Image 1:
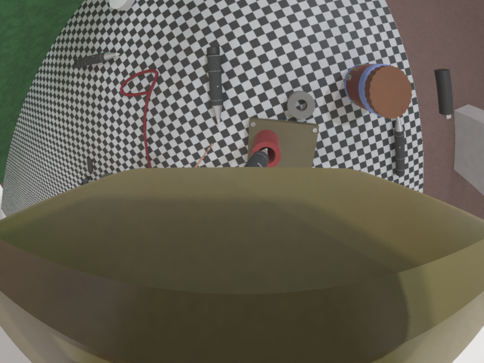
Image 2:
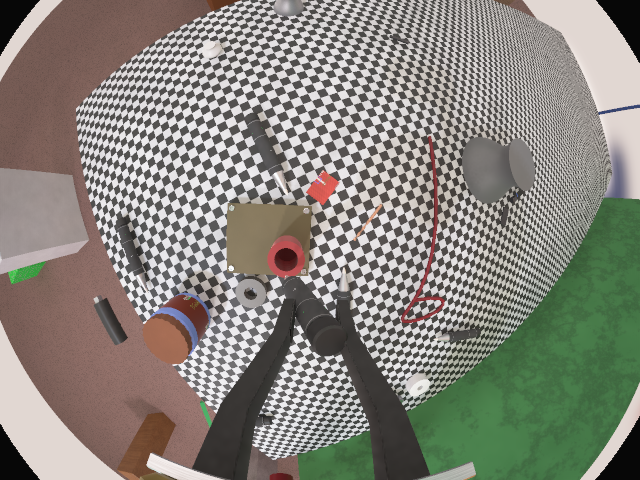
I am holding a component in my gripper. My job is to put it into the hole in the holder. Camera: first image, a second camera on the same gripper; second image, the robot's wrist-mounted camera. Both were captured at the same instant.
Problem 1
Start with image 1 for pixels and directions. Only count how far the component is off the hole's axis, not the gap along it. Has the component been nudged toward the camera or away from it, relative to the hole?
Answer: Toward it

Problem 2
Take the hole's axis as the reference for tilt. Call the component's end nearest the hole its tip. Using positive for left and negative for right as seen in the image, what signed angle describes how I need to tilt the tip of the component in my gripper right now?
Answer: 11°

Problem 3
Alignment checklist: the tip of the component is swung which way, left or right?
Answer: right

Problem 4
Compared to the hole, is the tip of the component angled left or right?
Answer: Right.
